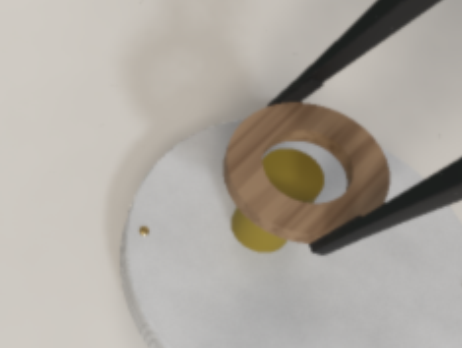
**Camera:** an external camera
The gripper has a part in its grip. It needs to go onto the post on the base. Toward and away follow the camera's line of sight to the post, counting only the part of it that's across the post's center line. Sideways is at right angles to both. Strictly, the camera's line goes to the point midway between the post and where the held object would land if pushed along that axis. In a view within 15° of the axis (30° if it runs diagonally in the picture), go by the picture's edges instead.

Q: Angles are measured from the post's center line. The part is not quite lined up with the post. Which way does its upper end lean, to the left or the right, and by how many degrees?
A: To the left, 3°
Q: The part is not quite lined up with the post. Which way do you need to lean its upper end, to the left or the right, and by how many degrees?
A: To the right, 3°
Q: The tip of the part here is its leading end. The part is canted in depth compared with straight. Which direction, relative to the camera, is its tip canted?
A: Away from the camera
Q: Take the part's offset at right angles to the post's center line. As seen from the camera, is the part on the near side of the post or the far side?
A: near
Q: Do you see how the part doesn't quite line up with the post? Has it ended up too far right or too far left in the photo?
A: It's ended up too far right.
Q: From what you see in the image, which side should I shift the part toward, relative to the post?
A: The left
